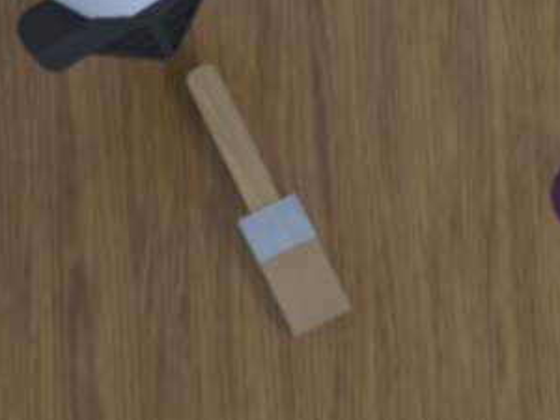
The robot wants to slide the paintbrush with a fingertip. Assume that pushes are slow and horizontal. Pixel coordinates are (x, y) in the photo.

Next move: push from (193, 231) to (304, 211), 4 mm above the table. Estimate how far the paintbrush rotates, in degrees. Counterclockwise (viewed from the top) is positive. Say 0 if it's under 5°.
22
